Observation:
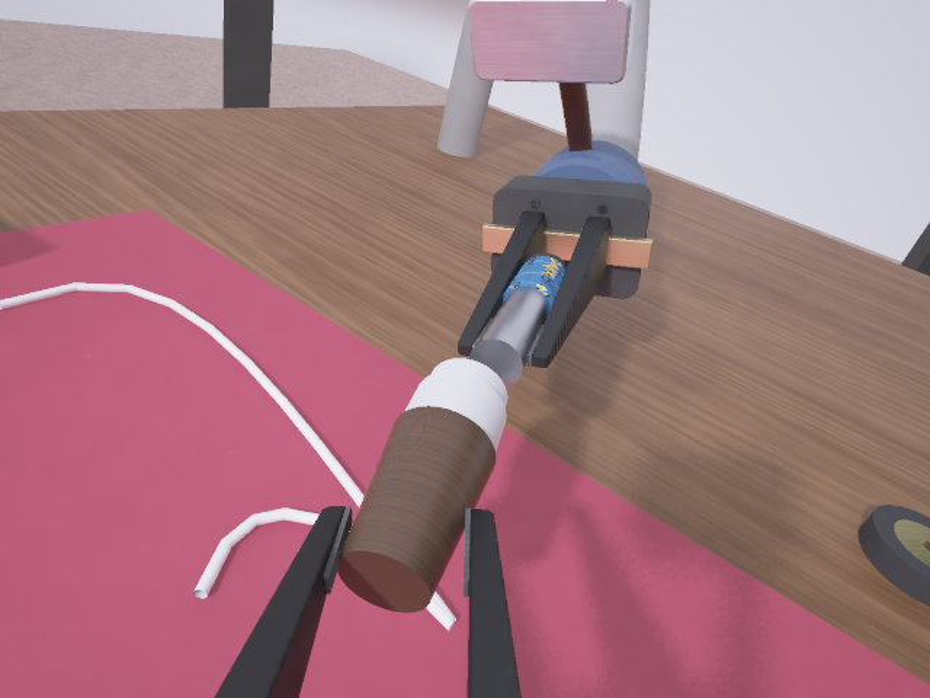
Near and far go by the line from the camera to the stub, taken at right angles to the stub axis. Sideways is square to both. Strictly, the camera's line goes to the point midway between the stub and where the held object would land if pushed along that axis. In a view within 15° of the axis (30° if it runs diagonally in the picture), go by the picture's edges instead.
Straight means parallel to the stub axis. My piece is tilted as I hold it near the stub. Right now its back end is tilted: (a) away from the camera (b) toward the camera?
a
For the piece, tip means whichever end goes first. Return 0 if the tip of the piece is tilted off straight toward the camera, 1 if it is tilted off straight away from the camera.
0
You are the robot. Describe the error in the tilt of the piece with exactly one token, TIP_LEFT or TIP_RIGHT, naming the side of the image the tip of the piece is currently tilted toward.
TIP_LEFT
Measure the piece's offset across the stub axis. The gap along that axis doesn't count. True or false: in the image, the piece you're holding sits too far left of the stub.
True
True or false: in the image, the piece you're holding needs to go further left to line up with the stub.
False
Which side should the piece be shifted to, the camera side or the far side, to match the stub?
The camera side, 5.3 mm.
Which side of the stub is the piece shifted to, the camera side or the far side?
The far side, 5.3 mm.
